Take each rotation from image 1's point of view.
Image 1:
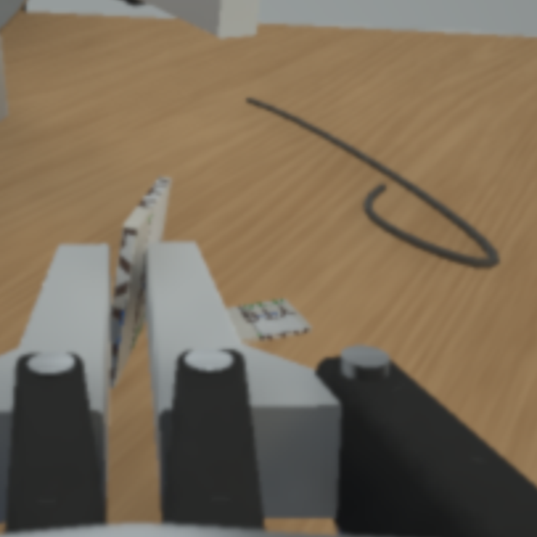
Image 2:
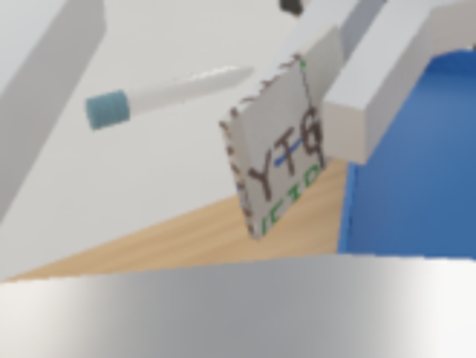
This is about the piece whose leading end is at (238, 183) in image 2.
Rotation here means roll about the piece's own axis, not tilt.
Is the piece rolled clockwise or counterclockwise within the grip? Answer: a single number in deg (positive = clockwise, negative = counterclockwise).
9.5
